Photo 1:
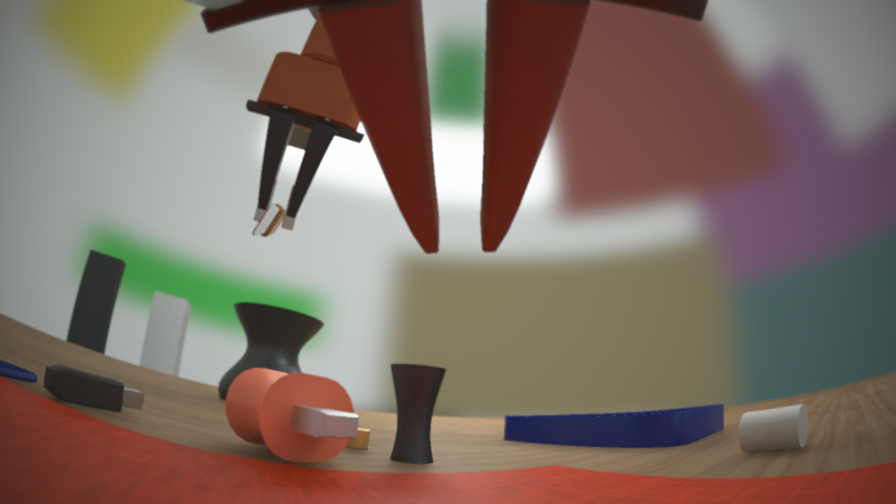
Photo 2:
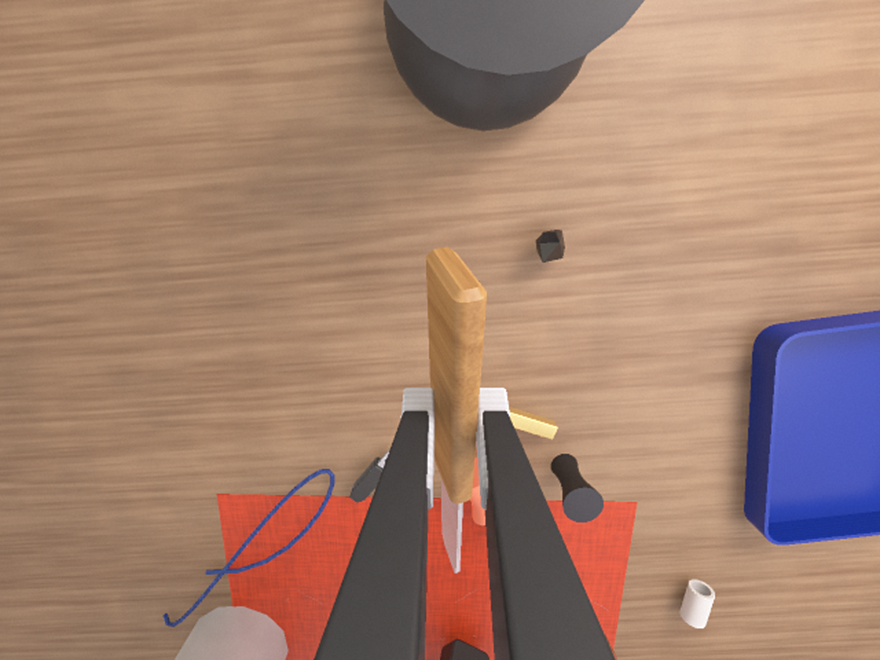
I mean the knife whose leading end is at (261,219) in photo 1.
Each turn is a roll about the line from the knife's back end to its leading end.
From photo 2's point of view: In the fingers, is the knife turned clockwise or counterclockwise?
Counterclockwise

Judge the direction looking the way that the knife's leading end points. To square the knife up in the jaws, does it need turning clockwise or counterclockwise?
Clockwise

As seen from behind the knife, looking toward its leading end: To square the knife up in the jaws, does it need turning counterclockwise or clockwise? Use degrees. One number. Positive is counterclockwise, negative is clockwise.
-20

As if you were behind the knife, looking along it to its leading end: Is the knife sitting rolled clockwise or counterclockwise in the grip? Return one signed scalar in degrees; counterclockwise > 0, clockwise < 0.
20
